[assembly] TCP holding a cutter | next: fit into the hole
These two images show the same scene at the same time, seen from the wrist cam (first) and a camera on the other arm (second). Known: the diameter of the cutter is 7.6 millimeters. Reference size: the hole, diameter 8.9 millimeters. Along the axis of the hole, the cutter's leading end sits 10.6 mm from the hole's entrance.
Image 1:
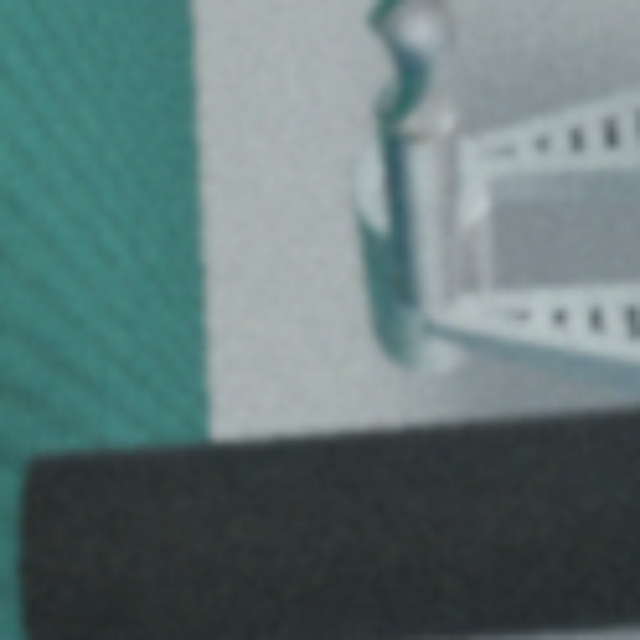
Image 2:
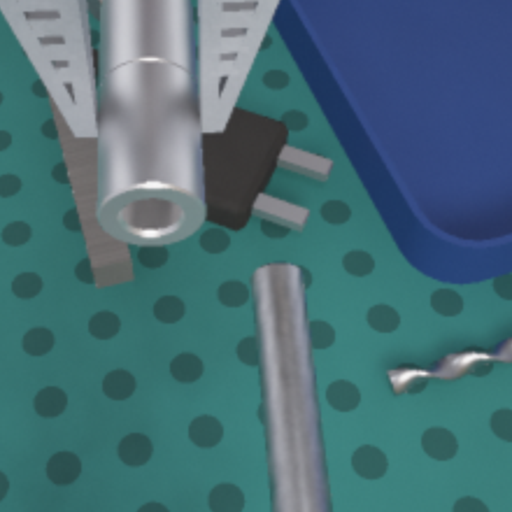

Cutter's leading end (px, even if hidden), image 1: [428, 284]
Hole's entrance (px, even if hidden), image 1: [419, 182]
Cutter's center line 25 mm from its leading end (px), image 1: [421, 186]
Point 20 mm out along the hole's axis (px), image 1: [414, 103]
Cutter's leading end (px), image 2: [276, 272]
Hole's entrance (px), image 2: [151, 217]
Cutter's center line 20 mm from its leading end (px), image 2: [290, 402]
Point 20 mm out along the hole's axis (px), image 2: [154, 336]
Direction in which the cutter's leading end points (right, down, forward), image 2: [-0.03, -0.86, 0.50]
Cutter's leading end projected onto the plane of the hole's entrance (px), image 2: [269, 212]
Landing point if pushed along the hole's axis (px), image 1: [430, 320]
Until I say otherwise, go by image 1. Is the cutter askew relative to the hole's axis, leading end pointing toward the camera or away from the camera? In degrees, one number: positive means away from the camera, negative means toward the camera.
0
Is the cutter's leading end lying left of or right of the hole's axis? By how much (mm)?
0.1 mm right
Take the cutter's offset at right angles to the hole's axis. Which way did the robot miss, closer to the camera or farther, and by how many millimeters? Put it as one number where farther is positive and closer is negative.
-17.9 mm
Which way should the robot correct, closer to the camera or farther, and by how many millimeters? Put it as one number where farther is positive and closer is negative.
+17.9 mm
